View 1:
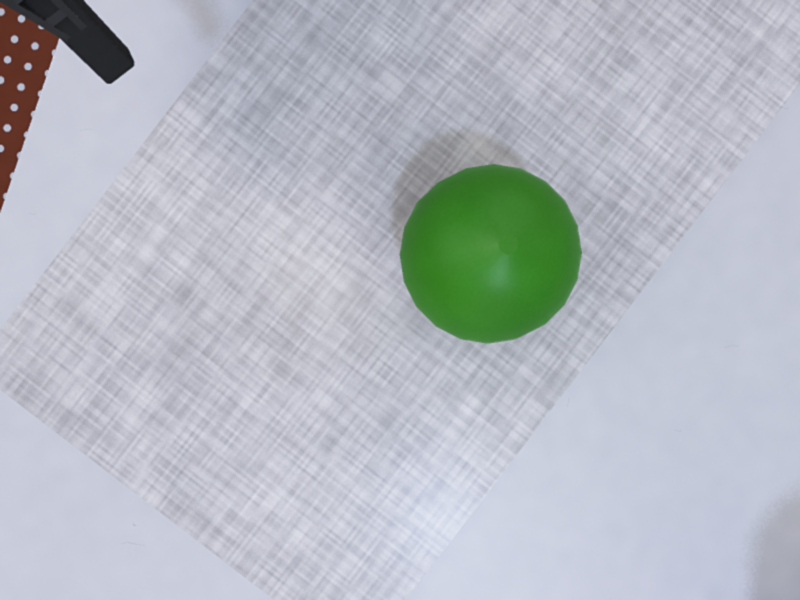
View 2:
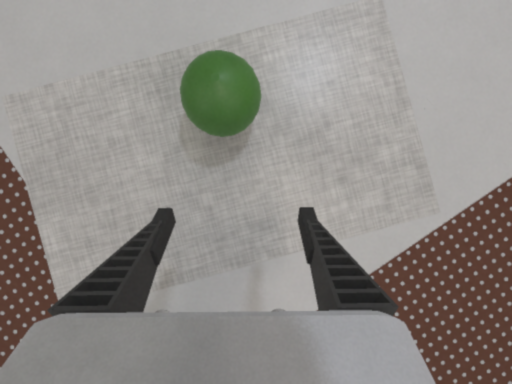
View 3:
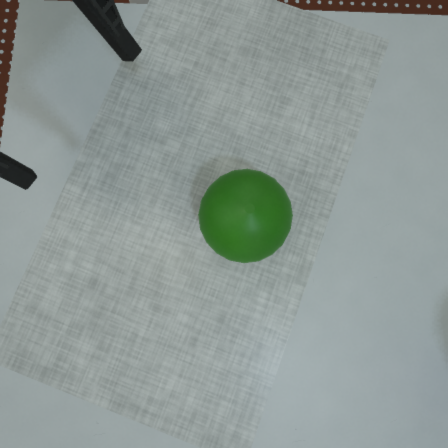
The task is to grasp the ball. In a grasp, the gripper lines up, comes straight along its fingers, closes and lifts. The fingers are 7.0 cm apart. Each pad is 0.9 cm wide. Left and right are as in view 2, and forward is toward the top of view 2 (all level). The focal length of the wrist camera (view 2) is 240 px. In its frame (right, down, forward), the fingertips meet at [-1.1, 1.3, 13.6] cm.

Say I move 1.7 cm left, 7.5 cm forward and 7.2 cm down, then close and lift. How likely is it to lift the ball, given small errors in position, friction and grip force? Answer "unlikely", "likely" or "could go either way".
could go either way

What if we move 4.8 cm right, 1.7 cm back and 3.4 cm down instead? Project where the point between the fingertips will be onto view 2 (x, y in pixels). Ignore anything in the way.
[307, 233]

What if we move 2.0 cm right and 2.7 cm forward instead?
[271, 167]

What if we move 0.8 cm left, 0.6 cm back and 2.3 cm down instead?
[227, 221]

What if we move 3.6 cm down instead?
[240, 209]
